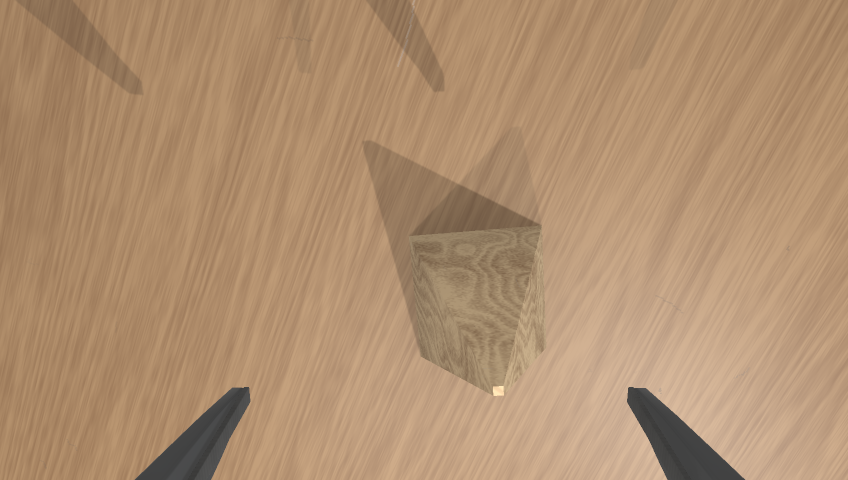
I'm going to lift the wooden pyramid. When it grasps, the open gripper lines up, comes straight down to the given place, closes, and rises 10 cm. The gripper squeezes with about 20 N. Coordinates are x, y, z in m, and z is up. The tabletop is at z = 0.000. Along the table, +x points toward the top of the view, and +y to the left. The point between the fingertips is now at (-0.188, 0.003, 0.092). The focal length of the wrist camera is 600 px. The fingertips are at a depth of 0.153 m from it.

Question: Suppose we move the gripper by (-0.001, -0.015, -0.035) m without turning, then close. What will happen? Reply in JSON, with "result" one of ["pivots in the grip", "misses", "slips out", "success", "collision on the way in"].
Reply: {"result": "success"}
